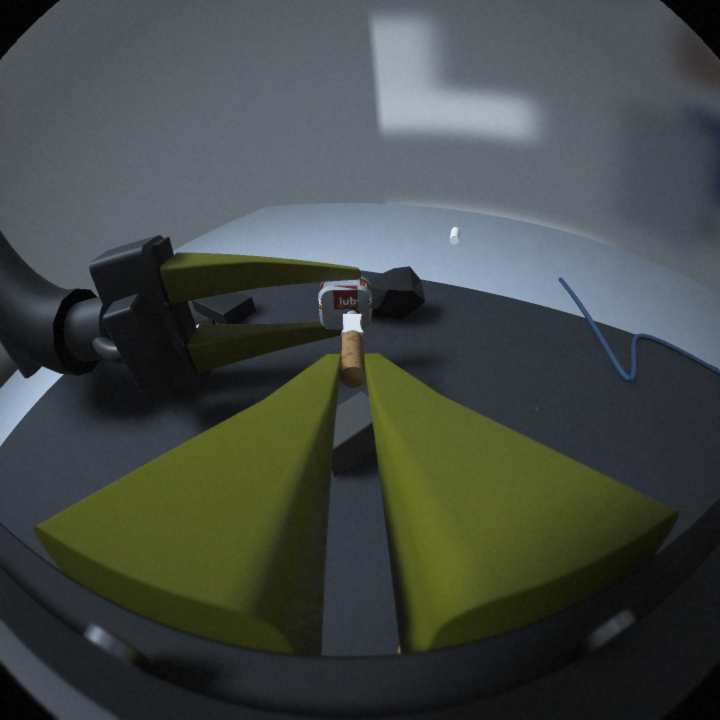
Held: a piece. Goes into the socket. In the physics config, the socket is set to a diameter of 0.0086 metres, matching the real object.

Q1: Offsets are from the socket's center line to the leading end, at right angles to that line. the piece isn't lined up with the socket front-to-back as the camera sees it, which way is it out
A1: forward, toward the camera
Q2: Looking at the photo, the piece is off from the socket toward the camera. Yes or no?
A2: Yes
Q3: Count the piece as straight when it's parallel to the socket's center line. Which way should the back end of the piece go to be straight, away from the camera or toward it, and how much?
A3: Away from the camera, 10.3 degrees.
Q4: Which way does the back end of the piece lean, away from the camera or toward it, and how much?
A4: Toward the camera, 10.3 degrees.
